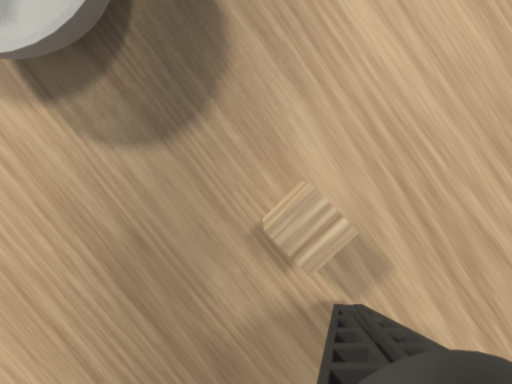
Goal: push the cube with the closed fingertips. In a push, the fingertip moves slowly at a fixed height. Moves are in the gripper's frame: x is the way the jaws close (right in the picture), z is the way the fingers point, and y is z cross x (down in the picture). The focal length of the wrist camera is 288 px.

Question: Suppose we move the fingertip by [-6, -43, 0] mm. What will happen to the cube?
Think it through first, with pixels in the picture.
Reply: The push goes from [347, 316] to [338, 224].
In the picture, it goes mostly up.
The center of mass is at [305, 224].
The push's line passes right of the center of mass.
Pushing up, right of the center of mass, turns it counterclockwise.
Answer: It slides, and turns counterclockwise by about 30° (seen from above).

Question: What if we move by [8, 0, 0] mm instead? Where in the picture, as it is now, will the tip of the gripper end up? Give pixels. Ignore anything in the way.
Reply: [364, 316]

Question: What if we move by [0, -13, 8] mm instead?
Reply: [342, 282]

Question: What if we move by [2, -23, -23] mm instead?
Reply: [374, 291]
